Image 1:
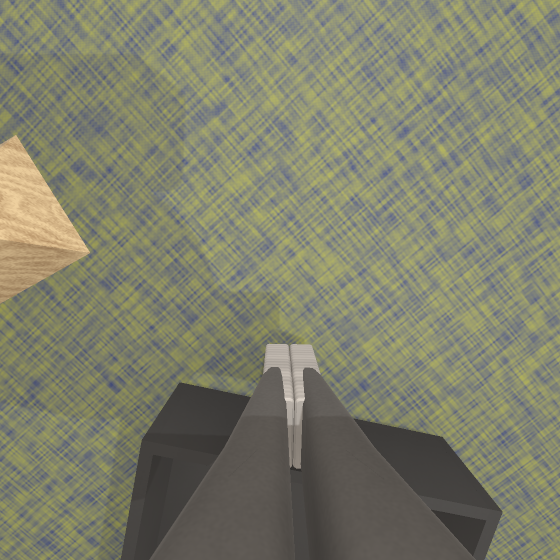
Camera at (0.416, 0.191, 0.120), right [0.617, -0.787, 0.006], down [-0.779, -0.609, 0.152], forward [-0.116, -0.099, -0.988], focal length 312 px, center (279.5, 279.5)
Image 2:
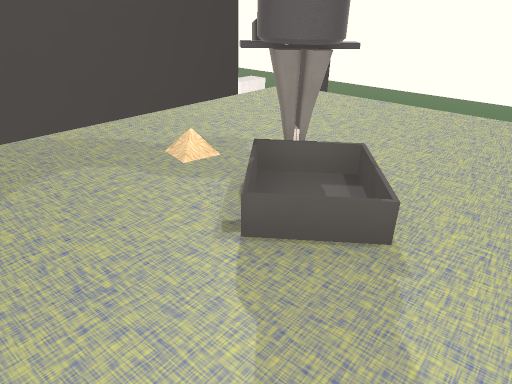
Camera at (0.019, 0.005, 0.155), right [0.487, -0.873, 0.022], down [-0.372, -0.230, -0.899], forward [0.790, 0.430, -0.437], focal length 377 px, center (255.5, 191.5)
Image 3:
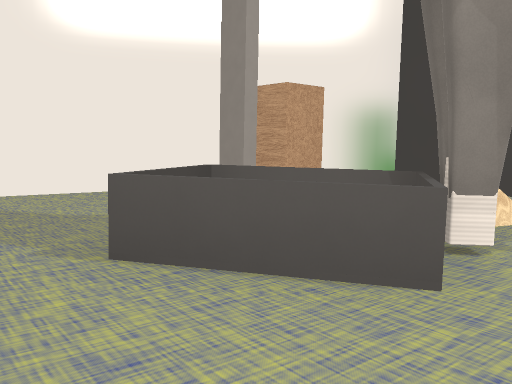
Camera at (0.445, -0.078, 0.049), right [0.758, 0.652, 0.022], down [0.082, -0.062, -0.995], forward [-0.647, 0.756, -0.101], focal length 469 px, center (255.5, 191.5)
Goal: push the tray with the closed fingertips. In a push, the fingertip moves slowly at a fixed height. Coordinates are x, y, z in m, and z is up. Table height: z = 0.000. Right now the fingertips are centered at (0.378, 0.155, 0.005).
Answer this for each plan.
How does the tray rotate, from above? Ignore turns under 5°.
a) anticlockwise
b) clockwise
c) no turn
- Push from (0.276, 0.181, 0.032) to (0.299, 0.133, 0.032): c
